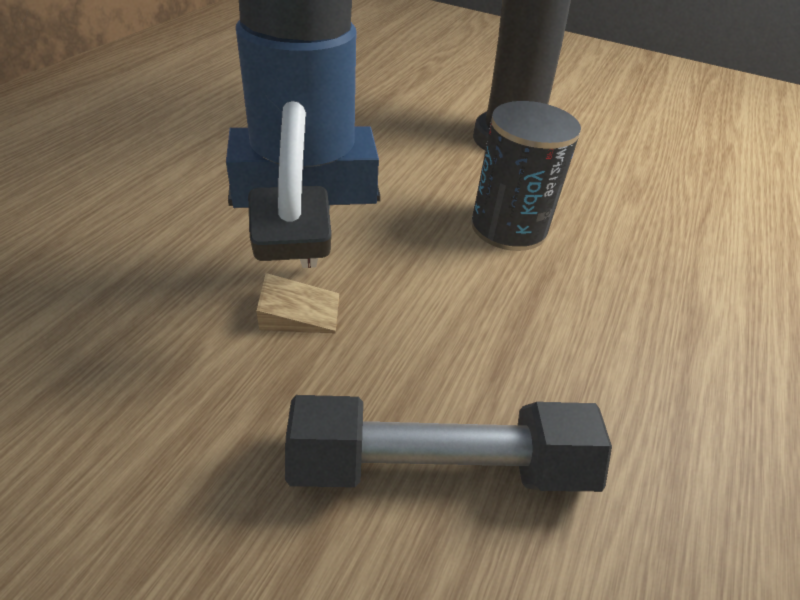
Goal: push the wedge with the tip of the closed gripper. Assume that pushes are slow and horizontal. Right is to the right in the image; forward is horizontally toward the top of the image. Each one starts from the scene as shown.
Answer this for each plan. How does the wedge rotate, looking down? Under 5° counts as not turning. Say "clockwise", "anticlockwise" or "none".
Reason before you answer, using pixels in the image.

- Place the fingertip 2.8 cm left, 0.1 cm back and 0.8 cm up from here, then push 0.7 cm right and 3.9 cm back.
Center of mass: [290, 305]
Path: [274, 257] to [275, 290]
Looking along the push, its line passes 1.1 cm right of the center of mass.
Pushing on the right turns it counterclockwise.
Answer: anticlockwise

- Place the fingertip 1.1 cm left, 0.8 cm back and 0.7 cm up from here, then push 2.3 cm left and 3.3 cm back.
Center of mass: [290, 305]
Path: [294, 264] to [259, 290]
Looking along the push, its line passes 2.5 cm right of the center of mass.
Pushing on the right turns it counterclockwise.
Answer: anticlockwise

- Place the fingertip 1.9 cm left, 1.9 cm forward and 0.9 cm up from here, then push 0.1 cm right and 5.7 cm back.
Center of mass: [290, 305]
Path: [289, 242] to [279, 288]
Looking along the push, its line passes 1.0 cm right of the center of mass.
Pushing on the right turns it counterclockwise.
Answer: anticlockwise

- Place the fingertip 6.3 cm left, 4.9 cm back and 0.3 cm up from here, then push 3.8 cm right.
Center of mass: [290, 305]
Path: [220, 299] to [269, 302]
The line of the push goes through the center of mass.
That leaves almost no lever to turn it.
Answer: none
